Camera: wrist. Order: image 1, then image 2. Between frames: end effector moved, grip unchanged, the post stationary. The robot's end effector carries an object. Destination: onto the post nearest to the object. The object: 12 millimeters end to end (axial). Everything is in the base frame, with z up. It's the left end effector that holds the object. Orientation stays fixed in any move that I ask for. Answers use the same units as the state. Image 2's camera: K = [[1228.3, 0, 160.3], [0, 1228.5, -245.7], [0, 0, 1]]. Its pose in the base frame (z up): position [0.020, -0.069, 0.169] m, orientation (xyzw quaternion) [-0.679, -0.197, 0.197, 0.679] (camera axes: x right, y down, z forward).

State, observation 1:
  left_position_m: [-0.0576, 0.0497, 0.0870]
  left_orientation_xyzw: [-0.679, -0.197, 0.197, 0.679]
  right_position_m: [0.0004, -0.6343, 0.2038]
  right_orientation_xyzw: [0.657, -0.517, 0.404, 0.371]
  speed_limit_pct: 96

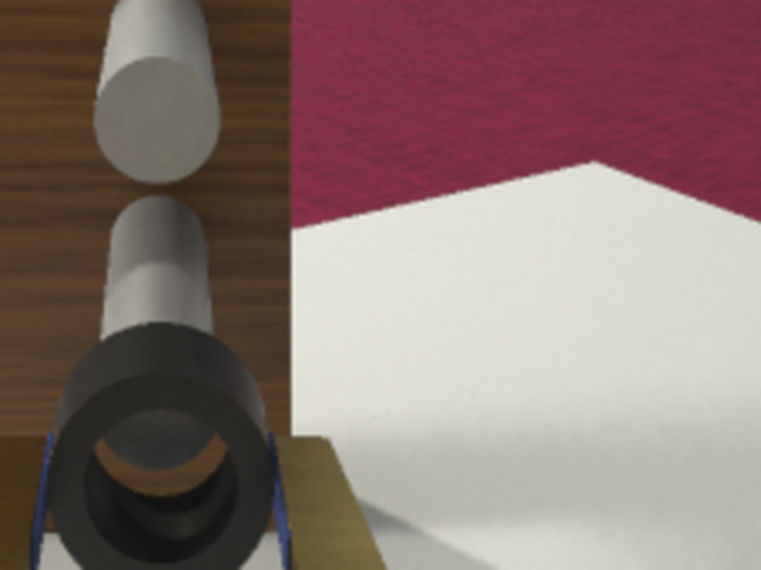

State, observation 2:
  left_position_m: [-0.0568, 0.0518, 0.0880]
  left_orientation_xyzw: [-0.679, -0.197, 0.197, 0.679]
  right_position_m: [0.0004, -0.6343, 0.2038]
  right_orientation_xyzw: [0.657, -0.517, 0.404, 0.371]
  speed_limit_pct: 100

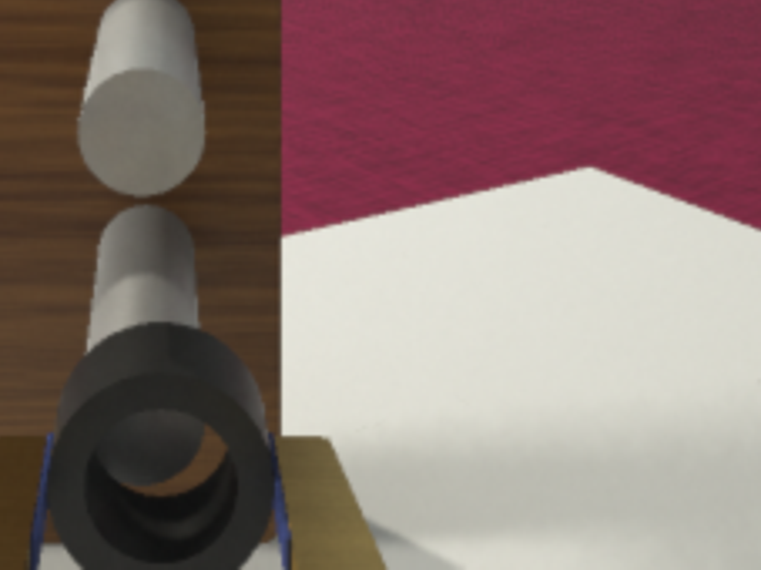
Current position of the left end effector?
[-0.0568, 0.0518, 0.0880]
